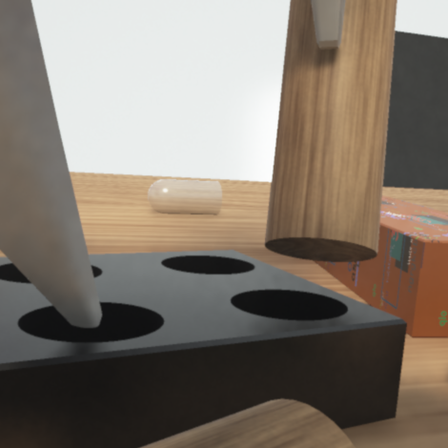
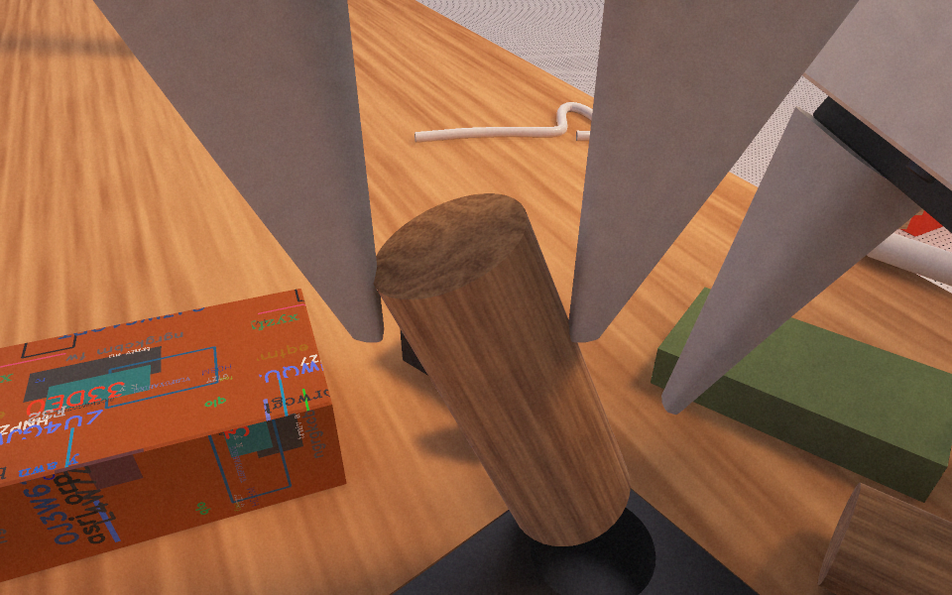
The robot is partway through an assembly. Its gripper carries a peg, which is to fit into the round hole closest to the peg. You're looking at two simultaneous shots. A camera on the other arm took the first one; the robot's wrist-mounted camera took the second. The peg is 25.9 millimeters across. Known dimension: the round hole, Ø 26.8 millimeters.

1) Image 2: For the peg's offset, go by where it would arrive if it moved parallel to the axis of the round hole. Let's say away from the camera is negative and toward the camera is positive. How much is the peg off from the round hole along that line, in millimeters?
-4.2 mm
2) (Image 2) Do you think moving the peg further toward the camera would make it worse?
No
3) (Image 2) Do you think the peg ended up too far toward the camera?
No
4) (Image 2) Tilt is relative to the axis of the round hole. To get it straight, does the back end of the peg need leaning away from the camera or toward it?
Away from the camera
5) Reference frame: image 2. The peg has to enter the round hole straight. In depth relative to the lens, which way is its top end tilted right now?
Toward the lens
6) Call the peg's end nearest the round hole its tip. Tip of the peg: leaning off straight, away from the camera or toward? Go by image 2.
Away
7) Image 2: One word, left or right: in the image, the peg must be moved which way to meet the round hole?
right
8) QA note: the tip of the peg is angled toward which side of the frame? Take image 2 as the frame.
Right
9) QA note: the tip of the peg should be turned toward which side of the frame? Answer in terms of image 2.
Left
